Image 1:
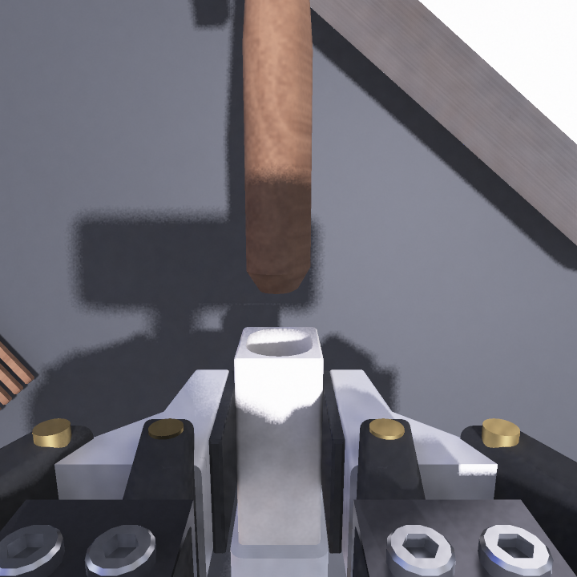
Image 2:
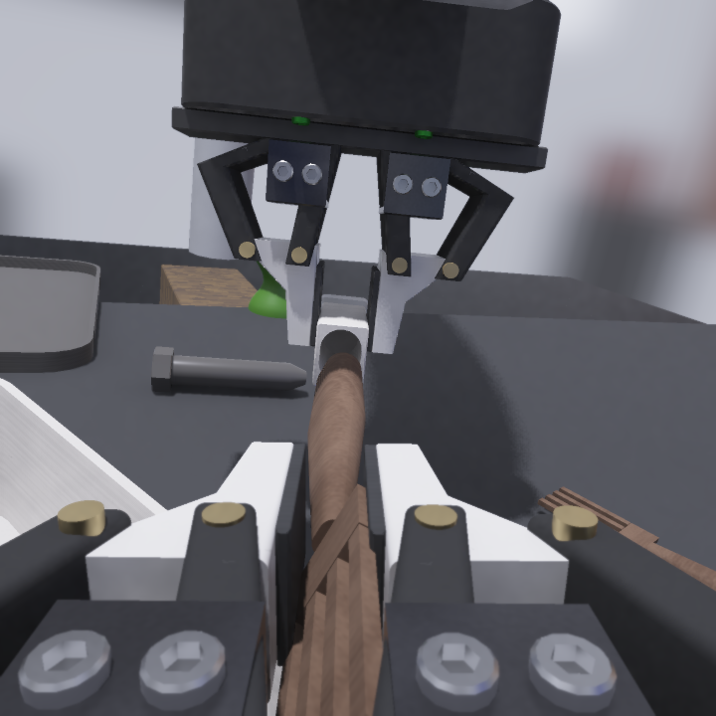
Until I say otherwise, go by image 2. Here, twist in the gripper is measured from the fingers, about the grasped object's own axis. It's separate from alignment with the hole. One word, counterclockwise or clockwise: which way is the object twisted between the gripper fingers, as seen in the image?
clockwise

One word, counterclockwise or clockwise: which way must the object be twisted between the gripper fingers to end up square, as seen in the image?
counterclockwise

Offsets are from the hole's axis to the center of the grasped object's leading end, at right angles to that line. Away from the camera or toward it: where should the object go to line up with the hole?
Toward it

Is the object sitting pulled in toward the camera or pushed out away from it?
Pushed out away from the camera, 2.1 mm.

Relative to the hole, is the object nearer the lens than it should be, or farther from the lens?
Farther

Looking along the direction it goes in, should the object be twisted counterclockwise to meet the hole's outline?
Yes.

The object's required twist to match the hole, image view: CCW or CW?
CCW

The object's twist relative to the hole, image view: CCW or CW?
CW
